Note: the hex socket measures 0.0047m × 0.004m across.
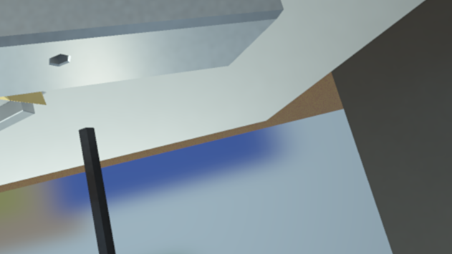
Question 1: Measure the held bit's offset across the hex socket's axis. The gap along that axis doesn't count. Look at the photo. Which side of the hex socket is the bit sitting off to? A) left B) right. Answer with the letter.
B

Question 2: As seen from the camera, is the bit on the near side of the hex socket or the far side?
near

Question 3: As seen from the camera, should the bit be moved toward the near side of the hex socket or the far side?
far

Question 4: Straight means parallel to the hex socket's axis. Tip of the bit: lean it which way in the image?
Left
